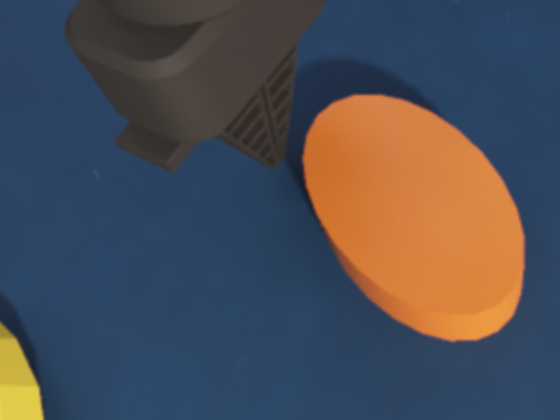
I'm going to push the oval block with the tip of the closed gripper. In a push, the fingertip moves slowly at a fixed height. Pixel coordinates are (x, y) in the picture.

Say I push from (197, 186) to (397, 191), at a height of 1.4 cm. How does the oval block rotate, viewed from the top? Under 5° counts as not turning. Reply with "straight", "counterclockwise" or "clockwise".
clockwise
